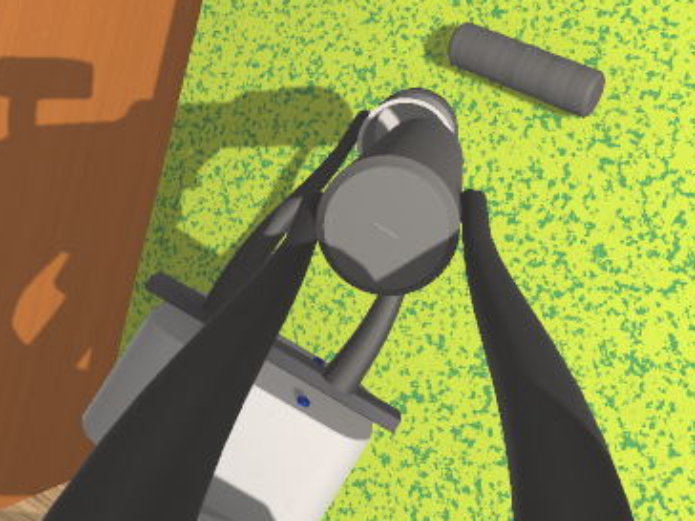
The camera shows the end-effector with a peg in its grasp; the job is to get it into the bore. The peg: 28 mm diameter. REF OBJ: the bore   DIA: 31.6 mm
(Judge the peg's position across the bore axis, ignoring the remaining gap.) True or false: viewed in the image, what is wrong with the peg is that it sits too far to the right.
True
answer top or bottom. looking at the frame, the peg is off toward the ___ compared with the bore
bottom
